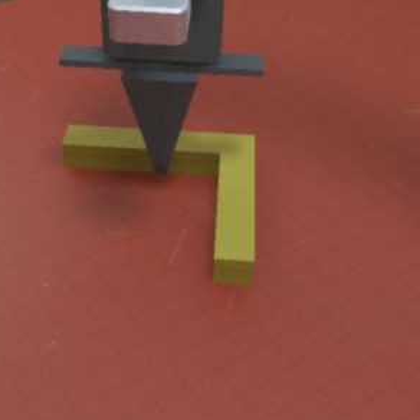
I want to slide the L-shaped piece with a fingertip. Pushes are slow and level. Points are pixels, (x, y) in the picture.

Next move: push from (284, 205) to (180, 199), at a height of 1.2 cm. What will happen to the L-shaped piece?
It slides, and turns clockwise by about 20° (seen from above).
